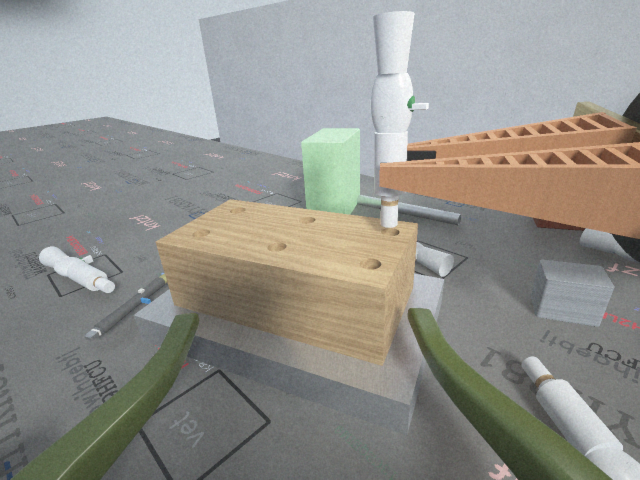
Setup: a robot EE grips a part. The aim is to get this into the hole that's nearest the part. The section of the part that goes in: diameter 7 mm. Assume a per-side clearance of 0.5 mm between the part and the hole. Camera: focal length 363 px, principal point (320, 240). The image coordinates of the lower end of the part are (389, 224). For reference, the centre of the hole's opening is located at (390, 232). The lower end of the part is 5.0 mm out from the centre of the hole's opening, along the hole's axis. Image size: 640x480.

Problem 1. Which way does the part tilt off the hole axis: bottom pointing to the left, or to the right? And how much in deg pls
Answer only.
right, 1°
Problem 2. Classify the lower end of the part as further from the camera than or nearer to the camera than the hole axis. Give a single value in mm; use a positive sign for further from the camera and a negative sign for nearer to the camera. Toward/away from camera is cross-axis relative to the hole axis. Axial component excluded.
-3.4
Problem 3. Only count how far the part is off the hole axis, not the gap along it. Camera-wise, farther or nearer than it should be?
Nearer
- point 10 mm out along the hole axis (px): (391, 210)
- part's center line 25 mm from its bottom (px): (390, 164)
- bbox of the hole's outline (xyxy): [381, 228, 399, 236]
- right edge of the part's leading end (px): (397, 224)
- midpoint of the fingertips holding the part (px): (380, 166)
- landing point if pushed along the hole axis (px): (388, 235)
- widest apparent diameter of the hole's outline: 19 px
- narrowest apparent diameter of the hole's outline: 8 px
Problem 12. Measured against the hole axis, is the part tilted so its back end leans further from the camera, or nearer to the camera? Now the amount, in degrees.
further, 5°
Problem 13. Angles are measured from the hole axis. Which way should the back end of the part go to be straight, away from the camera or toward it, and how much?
Toward the camera, 5 degrees.
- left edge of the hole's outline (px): (381, 231)
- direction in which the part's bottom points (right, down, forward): [0.05, 0.92, 0.38]
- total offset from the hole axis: 3.5 mm
